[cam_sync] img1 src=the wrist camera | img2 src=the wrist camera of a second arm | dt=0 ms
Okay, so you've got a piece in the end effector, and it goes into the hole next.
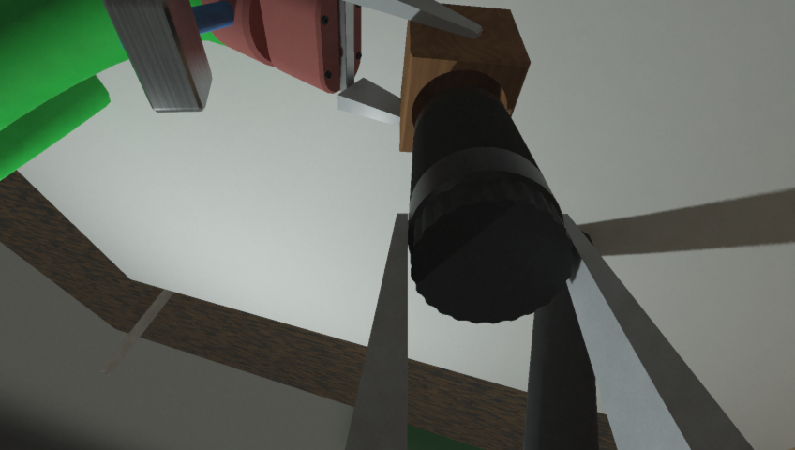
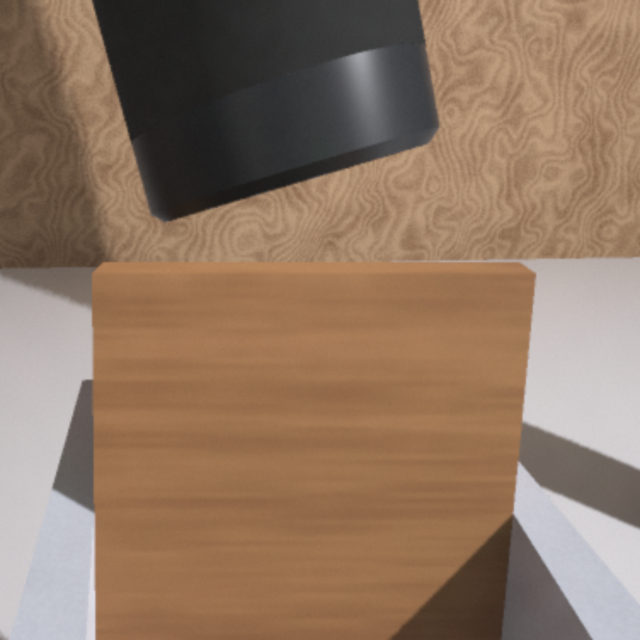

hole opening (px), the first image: (458, 114)
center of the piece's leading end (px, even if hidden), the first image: (461, 133)
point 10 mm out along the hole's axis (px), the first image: (460, 125)
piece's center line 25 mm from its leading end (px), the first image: (465, 153)
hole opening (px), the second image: (275, 266)
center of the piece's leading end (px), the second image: (290, 185)
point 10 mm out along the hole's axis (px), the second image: (277, 207)
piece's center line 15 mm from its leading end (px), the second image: (269, 95)
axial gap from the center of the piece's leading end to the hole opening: 13.8 mm
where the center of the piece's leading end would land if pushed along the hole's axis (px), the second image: (287, 266)
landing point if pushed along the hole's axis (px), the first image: (459, 117)
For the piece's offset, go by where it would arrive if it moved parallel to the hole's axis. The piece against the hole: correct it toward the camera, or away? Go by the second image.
toward the camera
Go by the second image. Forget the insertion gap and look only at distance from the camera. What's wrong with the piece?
Too far from the camera.
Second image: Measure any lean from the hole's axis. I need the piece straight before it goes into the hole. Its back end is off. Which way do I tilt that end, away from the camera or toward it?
Away from the camera.
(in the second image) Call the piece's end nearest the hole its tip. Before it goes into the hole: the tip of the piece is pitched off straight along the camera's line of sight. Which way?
Away from the lens
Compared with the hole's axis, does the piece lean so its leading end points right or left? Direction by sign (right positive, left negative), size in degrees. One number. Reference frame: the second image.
15
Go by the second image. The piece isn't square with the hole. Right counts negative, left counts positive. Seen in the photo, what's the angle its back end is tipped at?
15°
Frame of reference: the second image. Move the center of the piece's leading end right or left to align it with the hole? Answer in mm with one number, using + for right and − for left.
-2.1
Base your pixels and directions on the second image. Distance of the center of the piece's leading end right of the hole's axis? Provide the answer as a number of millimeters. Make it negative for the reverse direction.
2.1
